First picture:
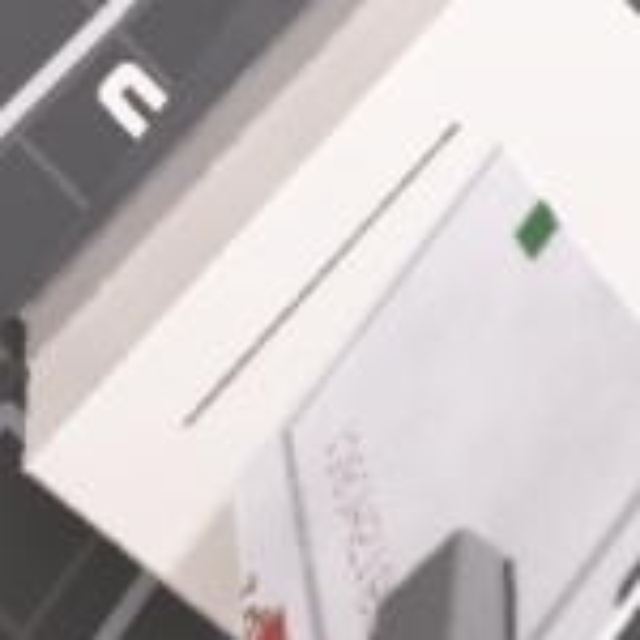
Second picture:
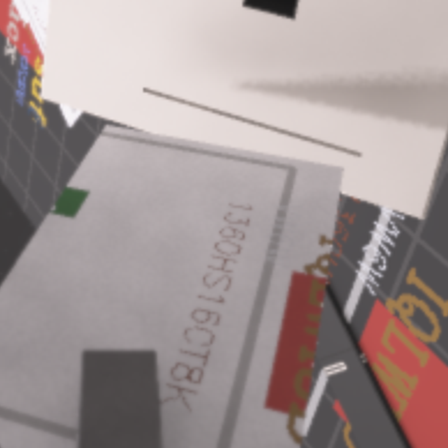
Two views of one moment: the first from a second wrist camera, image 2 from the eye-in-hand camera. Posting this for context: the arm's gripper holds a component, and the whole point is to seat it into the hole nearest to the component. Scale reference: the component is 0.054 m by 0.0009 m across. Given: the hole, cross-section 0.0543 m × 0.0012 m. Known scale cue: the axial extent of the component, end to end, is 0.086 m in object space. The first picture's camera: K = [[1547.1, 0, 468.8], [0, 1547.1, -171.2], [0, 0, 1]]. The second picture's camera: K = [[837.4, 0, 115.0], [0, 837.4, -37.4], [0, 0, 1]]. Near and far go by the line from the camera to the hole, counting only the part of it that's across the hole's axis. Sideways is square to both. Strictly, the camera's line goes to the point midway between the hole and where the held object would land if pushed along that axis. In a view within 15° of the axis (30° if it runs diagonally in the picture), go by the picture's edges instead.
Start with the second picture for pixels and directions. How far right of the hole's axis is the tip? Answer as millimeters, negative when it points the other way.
-3

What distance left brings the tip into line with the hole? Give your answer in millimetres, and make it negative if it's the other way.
-3

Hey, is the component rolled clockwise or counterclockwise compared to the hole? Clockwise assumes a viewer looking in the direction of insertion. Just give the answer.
Counterclockwise

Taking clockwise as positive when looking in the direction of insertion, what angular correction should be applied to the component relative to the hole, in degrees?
6°

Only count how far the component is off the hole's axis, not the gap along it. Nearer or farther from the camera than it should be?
nearer

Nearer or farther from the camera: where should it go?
farther

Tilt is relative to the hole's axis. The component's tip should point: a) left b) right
b

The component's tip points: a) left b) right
a
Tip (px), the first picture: (367, 310)
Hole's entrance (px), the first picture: (322, 273)
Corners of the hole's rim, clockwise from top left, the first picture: (449, 127), (455, 133), (191, 425), (185, 419)
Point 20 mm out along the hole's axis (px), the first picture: (348, 325)
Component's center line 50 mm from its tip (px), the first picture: (435, 508)
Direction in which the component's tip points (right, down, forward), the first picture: [-0.19, -0.07, 0.98]
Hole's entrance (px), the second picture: (247, 121)
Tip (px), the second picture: (220, 146)
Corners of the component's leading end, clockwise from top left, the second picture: (112, 125), (337, 165), (336, 169), (112, 128)
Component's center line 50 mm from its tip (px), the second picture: (157, 302)
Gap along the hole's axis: 17 mm
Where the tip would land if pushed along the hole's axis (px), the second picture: (239, 111)
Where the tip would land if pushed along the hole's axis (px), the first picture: (344, 268)
